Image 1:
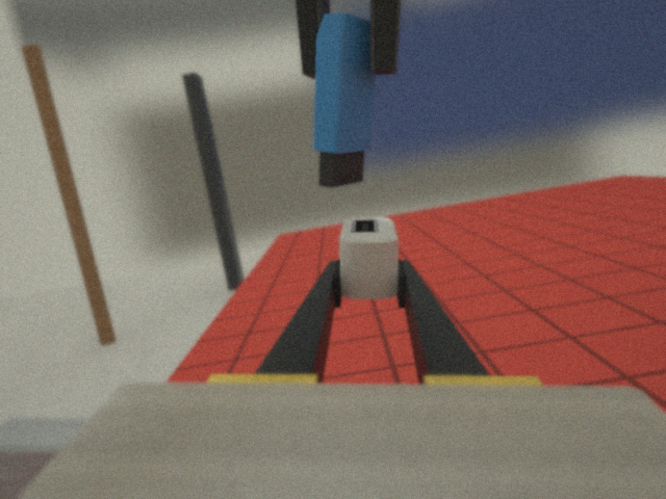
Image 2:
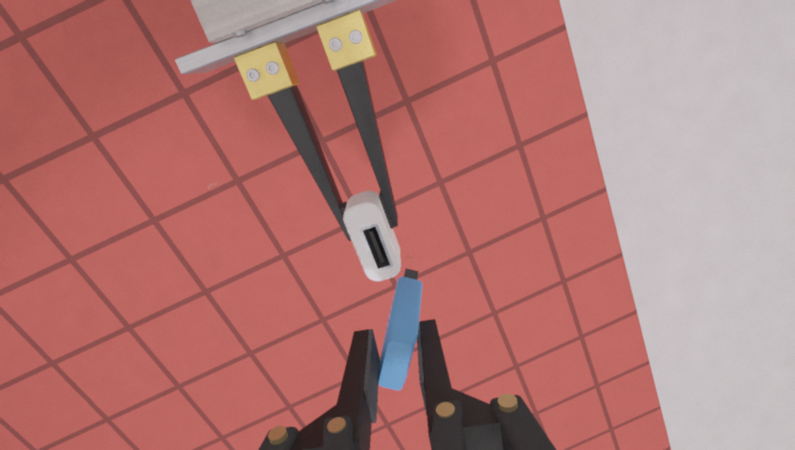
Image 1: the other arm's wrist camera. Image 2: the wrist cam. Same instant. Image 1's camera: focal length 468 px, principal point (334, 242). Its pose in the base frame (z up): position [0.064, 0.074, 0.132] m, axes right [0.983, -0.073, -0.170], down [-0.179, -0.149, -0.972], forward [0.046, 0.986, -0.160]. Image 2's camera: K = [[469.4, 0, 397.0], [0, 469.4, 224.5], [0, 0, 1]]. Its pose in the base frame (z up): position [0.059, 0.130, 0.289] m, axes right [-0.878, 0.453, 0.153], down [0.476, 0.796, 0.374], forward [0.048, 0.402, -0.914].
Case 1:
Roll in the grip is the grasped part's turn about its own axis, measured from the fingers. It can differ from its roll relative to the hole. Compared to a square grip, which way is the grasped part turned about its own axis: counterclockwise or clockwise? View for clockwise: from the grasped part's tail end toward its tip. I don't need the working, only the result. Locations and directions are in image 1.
clockwise
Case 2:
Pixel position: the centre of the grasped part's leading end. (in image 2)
(407, 289)
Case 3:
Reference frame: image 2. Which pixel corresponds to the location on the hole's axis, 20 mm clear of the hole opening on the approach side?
(374, 270)
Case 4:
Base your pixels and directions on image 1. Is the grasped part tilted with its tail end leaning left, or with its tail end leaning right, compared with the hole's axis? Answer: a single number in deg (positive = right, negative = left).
4
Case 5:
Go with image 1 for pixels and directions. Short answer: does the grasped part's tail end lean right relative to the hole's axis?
yes
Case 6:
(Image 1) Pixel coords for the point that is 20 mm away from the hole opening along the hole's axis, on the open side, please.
(363, 158)
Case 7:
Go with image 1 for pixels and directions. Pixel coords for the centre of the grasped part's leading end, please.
(341, 183)
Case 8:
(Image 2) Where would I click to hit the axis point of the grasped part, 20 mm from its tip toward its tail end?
(403, 315)
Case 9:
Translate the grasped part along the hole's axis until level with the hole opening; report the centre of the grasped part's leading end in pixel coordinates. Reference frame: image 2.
(406, 276)
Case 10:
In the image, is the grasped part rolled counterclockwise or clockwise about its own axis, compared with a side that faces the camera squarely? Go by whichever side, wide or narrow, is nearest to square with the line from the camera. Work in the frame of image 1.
clockwise
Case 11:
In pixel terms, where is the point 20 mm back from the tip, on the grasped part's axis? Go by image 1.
(344, 121)
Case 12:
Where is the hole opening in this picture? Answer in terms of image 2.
(376, 248)
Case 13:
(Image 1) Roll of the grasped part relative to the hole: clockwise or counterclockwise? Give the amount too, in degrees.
31 deg clockwise
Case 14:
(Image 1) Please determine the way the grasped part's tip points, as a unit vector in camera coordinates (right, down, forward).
[-0.04, 0.96, 0.29]
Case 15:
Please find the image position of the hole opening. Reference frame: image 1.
(364, 225)
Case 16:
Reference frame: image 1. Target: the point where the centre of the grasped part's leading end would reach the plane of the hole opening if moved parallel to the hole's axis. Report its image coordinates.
(342, 216)
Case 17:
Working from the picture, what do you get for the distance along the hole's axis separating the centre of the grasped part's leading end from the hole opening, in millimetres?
11.1
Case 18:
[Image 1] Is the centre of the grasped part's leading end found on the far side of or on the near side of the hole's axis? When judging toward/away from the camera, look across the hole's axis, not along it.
far side
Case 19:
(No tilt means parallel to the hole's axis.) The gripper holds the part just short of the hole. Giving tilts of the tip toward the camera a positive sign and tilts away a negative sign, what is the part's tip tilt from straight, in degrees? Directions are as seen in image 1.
-4°
